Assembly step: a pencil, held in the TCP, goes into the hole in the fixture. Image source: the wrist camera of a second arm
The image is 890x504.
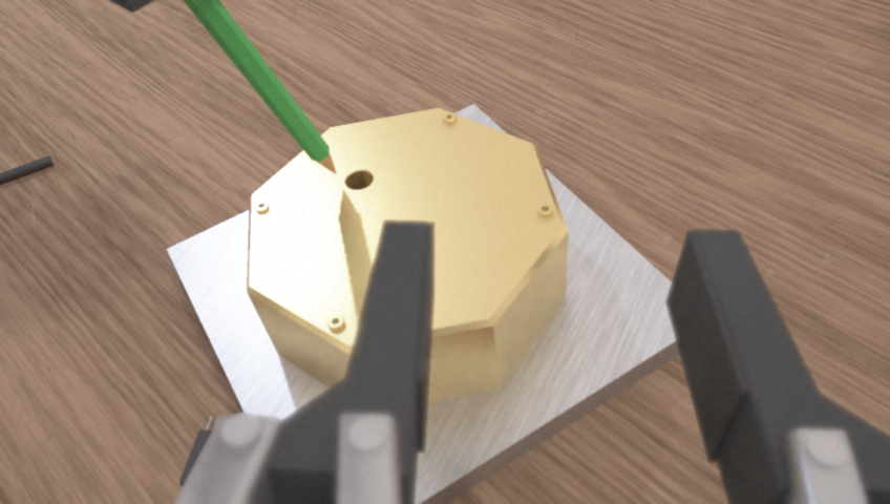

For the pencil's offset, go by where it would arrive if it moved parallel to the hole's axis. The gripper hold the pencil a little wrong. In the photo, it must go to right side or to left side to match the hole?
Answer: Right side
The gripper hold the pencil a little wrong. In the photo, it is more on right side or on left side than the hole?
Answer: Left side
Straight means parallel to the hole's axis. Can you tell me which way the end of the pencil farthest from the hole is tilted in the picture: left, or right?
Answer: Left
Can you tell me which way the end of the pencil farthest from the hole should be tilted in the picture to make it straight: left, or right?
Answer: Right
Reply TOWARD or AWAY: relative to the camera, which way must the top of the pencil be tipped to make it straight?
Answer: AWAY
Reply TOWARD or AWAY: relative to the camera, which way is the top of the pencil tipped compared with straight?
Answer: TOWARD
